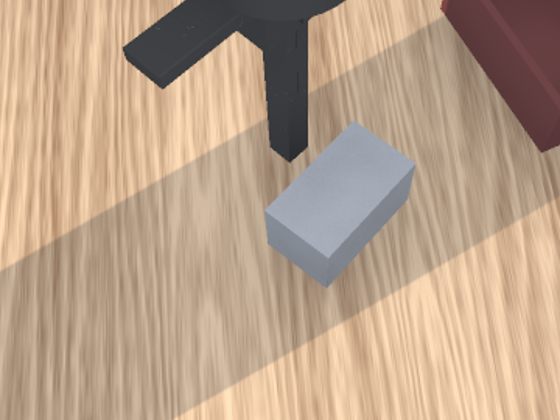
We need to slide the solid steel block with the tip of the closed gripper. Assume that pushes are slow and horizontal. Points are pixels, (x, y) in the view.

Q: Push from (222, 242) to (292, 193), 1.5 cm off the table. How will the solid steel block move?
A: It slides along with almost no turn.
